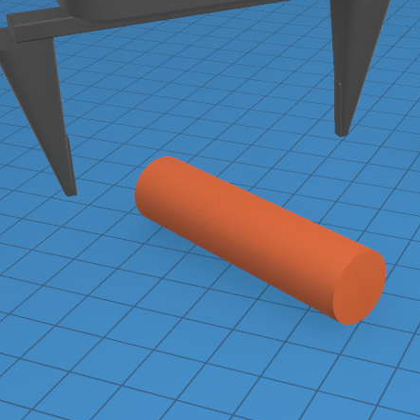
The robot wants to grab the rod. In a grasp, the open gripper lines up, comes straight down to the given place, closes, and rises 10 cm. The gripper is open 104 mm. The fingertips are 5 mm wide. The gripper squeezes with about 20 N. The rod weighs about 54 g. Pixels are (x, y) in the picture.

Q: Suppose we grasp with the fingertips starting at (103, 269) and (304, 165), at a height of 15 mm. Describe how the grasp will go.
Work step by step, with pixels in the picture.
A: Way in: clear.
The fingers overlap it by 12 mm from their tips.
Width at the pads: 26 mm
Once gripped, the pads press on it about 5° from head-on.
Weight: about 54 g
Center of mass: (251, 233), 21 mm horizontally from the middle of where it's gripped
The pads can hold that.
Answer: It's held firmly, and lifts cleanly.
